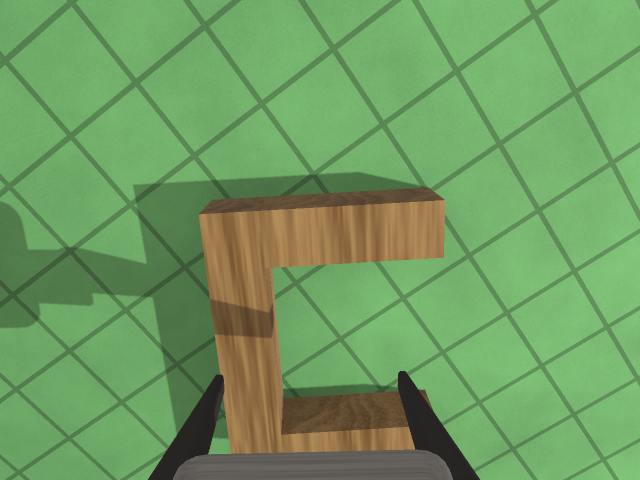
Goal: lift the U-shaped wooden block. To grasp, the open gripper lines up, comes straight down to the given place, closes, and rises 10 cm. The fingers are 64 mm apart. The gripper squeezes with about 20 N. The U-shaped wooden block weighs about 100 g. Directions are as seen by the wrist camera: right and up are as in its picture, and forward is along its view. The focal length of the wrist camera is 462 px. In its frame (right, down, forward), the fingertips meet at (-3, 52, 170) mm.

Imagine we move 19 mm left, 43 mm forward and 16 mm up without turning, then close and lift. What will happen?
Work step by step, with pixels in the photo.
Open fingertips: (202, 319) and (341, 316)
Their height above the table: 7 mm
Way in: clear.
The fingers overlap it by 20 mm from their tips.
Width at the pads: 23 mm
Once gripped, the pads press on it head-on.
Weight: about 100 g
Center of mass: (305, 339), 27 mm horizontally from the middle of where it's gripped
The pads can hold that.
Answer: It's held firmly, and lifts cleanly.

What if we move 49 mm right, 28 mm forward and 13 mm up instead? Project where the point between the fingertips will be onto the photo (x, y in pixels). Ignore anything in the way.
(426, 329)

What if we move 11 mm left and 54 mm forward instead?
(291, 346)

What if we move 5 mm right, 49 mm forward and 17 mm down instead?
(324, 386)

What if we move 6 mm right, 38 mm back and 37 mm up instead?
(328, 291)
